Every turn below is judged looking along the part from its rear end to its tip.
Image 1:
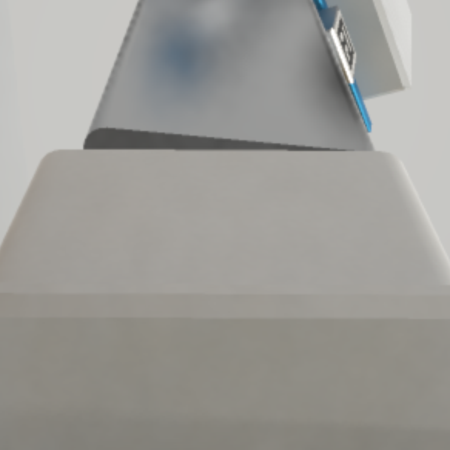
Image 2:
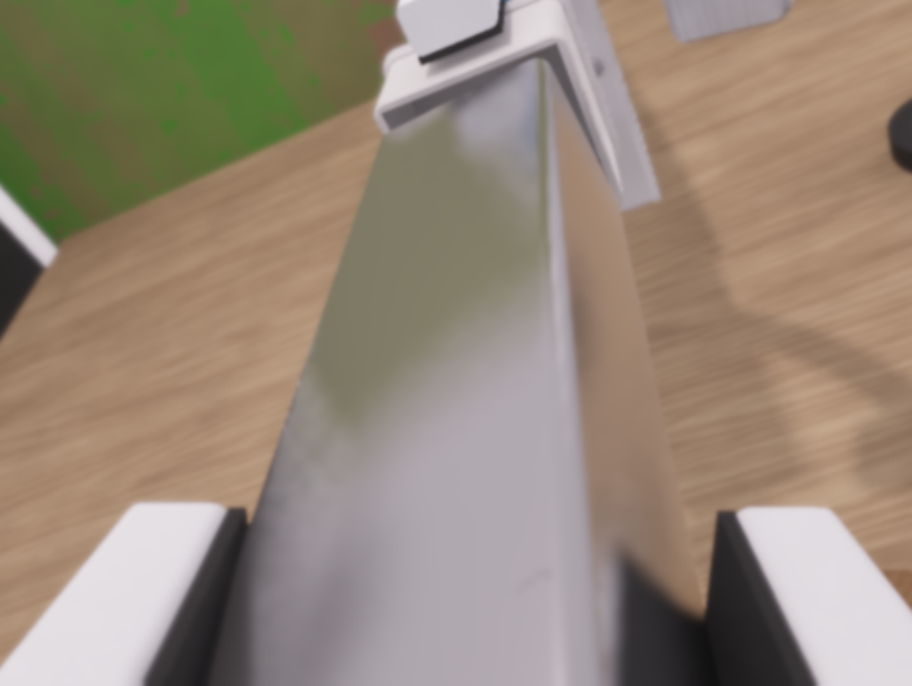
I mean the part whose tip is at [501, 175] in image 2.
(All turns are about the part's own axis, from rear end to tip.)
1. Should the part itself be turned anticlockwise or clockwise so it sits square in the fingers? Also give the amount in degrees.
28.6 deg clockwise
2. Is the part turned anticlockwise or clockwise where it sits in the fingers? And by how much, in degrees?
28.6 deg anticlockwise
